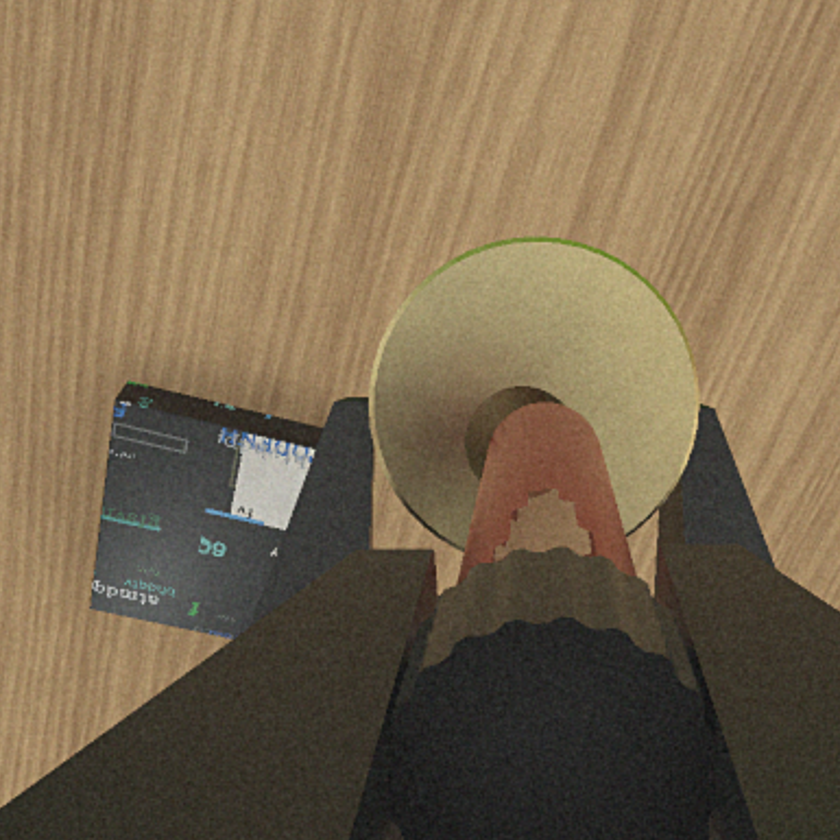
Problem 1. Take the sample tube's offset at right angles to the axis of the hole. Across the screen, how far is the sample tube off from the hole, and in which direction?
1.8 mm to the right
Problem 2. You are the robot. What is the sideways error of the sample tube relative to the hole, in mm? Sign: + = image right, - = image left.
+1.8 mm
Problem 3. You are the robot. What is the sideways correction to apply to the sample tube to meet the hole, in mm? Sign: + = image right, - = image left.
-1.8 mm
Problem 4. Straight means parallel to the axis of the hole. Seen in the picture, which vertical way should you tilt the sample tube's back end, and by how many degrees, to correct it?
Up, 4°
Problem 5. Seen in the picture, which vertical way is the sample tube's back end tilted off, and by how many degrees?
Down, 4°
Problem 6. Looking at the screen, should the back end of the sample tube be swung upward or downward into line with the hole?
upward
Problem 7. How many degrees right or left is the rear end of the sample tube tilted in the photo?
7° left.
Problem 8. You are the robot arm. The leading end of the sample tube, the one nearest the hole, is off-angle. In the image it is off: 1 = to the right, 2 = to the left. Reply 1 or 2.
1
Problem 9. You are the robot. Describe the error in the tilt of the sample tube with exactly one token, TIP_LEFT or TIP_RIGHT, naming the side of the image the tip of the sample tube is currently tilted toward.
TIP_RIGHT
